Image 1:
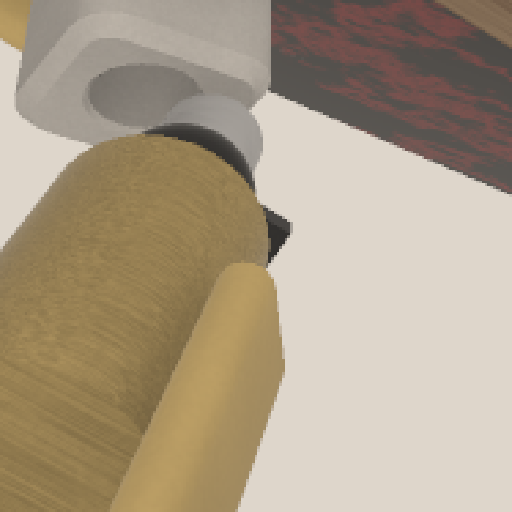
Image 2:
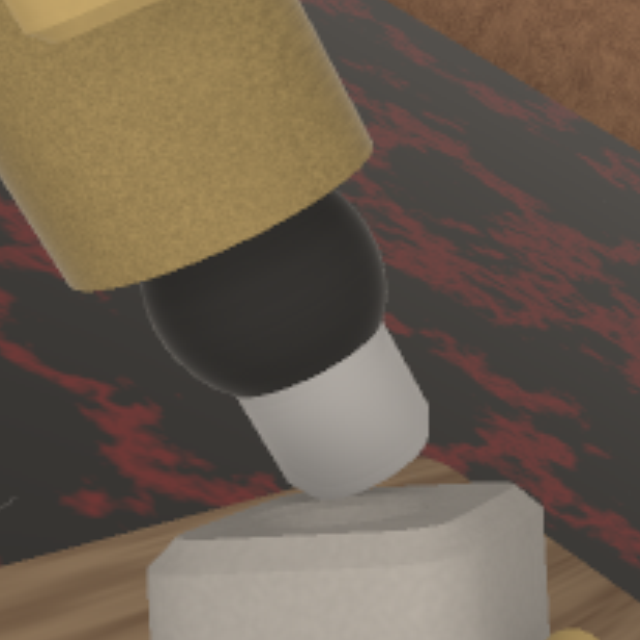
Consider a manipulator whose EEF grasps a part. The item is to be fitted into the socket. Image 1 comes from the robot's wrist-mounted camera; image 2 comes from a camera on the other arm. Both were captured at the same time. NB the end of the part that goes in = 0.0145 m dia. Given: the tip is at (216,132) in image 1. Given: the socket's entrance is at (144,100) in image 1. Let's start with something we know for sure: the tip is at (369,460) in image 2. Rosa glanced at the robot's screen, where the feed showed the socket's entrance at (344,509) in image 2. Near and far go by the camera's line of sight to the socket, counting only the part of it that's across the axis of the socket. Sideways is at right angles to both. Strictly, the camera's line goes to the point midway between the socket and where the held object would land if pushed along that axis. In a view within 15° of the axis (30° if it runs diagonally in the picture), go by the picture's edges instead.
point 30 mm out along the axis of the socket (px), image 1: (127,289)
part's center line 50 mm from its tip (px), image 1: (94,343)
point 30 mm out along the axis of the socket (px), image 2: (326,178)
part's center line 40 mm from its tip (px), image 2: (157,90)
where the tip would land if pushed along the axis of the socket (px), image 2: (371,491)
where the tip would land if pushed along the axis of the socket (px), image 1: (217,115)

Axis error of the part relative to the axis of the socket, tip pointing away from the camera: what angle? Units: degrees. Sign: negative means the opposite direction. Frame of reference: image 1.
25

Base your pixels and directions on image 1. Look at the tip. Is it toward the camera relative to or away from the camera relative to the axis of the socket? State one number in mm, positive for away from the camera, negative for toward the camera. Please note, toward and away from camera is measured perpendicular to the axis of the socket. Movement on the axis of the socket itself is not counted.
3

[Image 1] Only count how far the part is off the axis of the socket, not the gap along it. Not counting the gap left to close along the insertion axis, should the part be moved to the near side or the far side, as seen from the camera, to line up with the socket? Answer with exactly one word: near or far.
near

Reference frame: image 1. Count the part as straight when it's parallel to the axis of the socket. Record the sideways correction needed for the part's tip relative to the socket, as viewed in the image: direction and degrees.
Left, 15°

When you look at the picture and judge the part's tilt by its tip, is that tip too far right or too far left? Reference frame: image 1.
The tip is too far right.
